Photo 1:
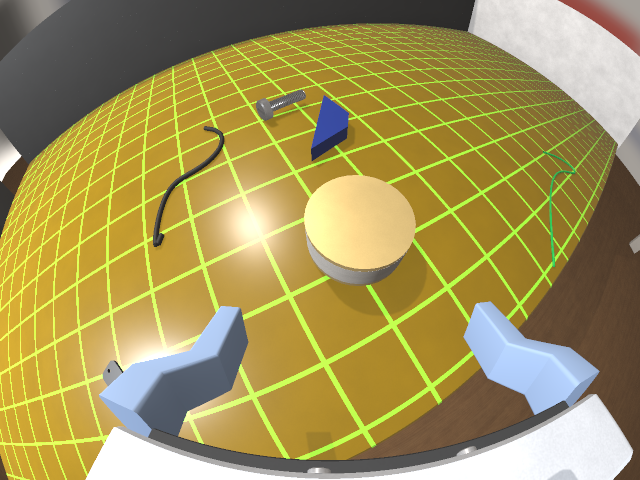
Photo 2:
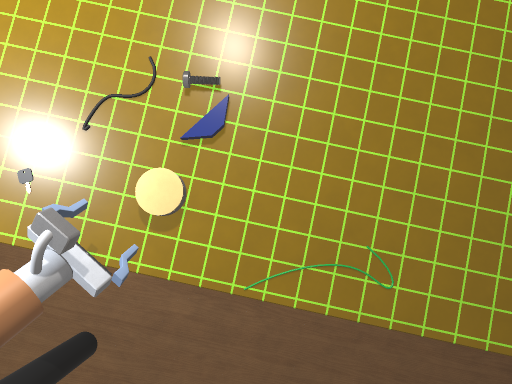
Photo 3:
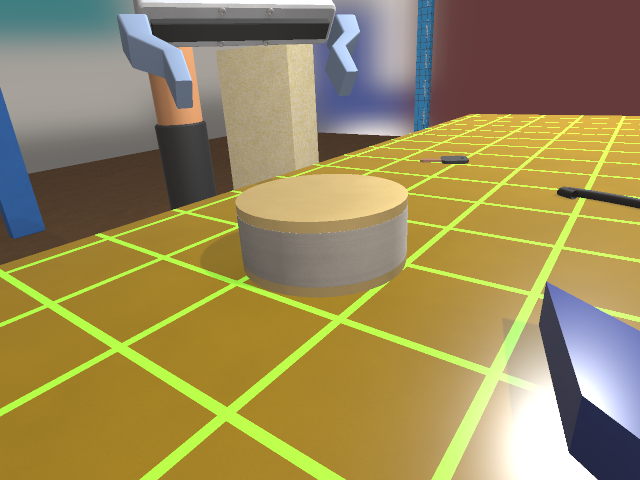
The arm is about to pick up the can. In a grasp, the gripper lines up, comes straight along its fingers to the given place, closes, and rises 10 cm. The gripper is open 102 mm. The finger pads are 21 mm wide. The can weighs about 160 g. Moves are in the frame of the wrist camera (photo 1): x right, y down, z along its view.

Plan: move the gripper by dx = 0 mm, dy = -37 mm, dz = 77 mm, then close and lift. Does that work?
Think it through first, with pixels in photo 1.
Open fingertips: (274, 241) and (414, 241)
Their height above the table: 33 mm
Way in: clear.
The fingers overlap it by 15 mm from their tips.
They meet a corner or a slope.
That's too steep for friction to hold.
Answer: No.
